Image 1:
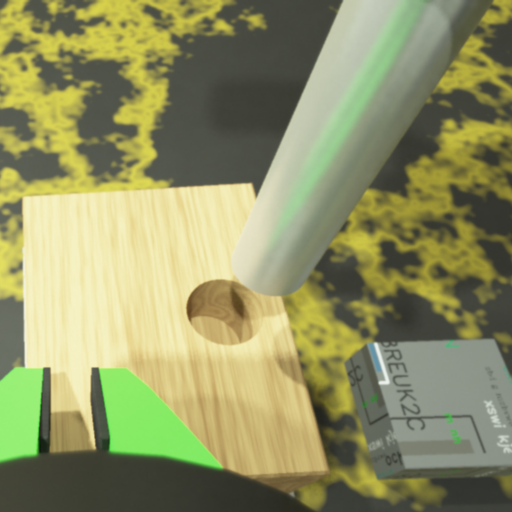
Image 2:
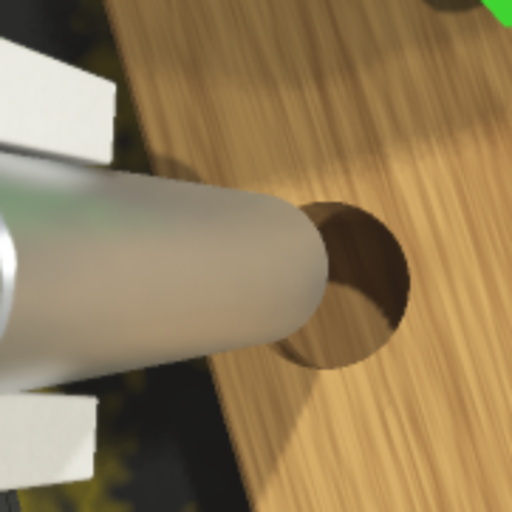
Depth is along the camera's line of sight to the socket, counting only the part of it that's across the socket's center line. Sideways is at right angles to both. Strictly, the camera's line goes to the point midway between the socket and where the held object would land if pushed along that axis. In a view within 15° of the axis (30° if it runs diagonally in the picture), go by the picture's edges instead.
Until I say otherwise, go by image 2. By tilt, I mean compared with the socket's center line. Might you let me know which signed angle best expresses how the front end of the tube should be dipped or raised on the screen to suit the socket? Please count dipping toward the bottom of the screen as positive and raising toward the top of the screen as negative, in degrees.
+4.8°
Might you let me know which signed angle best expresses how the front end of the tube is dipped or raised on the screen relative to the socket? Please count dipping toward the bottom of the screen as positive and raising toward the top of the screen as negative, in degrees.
-4.8°
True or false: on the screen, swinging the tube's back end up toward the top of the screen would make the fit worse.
False
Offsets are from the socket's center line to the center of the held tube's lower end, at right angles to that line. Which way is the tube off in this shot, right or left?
It's off to the left.
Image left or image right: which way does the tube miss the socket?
Image left
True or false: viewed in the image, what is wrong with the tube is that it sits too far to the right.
False
